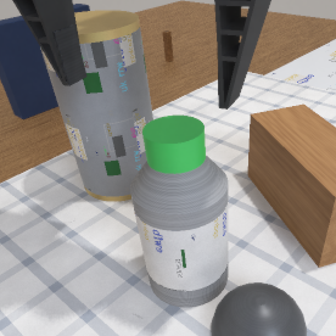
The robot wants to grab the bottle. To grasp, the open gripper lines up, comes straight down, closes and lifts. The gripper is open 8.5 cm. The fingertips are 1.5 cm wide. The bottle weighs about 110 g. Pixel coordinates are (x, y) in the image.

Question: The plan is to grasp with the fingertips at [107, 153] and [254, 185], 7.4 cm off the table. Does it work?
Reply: Yes.
